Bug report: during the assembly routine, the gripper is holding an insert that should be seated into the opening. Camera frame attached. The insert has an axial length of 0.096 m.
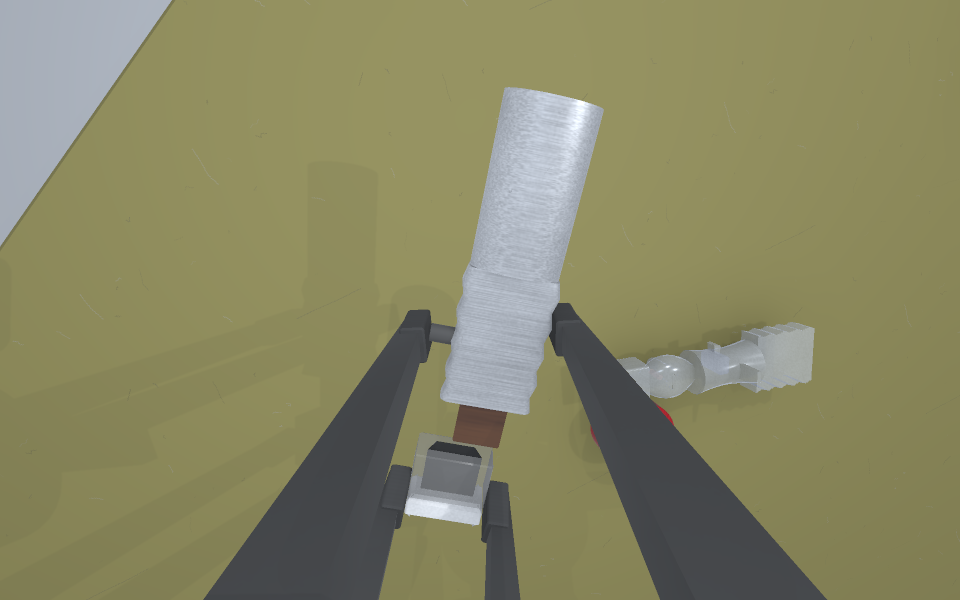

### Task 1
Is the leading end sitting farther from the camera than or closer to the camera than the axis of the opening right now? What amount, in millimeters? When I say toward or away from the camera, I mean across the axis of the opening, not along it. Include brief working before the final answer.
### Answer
Leading end at (475,441), opening at (455,448)
Gap along the axis ≈ 5.8 mm
Pushed straight in, it lands at (471,457)
Its miss has a component of 4.9 px closer to the camera
Scale that way ≈ 2.07 px/mm
Offset = 4.9 / 2.07 = 2.4 mm
Answer: 2.4 mm closer

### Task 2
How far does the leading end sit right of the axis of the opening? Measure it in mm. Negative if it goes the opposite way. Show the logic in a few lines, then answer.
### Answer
Leading end at (475,441), opening at (455,448)
Gap along the axis ≈ 5.8 mm
Pushed straight in, it lands at (471,457)
Its miss has a component of 17.5 px right
Scale that way ≈ 3.26 px/mm
Offset = 17.5 / 3.26 = 5.4 mm
Answer: 5.4
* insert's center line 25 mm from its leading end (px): (492,368)
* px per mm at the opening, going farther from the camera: 2.0
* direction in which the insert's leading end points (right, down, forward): [-0.20, 0.93, 0.30]
